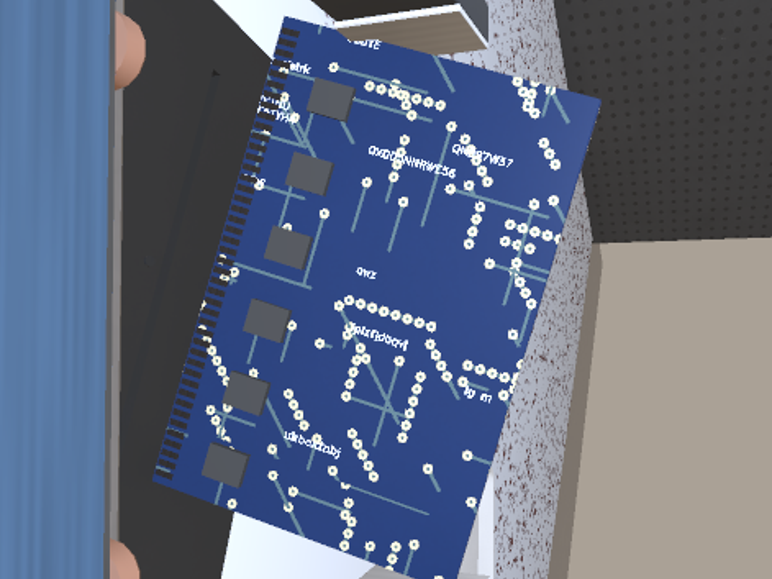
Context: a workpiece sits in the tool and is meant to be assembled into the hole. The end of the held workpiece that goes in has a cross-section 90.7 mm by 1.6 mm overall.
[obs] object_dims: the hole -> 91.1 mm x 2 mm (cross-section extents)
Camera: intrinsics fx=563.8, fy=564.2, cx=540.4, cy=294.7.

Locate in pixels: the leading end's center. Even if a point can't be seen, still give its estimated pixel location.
(219, 251)
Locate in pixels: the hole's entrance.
(165, 267)
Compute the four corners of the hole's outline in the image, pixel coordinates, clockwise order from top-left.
(211, 76), (218, 82), (108, 503), (98, 504)
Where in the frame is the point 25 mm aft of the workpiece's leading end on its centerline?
(340, 289)
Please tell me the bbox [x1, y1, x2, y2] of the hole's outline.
[98, 76, 218, 504]
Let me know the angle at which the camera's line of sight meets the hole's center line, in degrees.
42.6
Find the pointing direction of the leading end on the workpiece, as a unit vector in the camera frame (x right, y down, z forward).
[-0.95, -0.29, 0.11]
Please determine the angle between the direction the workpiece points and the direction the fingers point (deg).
97.5
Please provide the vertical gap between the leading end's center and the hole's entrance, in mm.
13.8
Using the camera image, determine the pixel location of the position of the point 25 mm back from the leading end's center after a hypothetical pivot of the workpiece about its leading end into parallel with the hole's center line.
(336, 246)
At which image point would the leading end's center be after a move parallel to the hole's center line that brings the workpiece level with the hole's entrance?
(160, 253)
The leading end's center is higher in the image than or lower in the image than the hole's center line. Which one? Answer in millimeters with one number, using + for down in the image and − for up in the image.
-2.8
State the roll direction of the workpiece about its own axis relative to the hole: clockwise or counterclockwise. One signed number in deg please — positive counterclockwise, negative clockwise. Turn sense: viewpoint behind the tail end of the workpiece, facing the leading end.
+15.7
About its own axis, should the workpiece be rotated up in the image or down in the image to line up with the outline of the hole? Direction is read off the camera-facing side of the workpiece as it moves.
Up
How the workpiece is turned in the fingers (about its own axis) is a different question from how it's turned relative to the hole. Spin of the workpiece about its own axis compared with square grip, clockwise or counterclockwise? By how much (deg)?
1.2° counterclockwise
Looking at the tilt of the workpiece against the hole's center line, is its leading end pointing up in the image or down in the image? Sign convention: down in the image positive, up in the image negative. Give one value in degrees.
-18.3
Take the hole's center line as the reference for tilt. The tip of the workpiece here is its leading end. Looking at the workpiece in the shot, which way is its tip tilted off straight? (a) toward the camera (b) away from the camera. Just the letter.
a
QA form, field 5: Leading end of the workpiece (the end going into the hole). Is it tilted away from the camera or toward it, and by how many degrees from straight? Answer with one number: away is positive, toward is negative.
-5.8°
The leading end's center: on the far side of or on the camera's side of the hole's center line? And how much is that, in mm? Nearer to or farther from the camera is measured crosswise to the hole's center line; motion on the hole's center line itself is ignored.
0.9 mm to the camera's side
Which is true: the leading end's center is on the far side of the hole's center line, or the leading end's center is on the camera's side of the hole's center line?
Camera's side
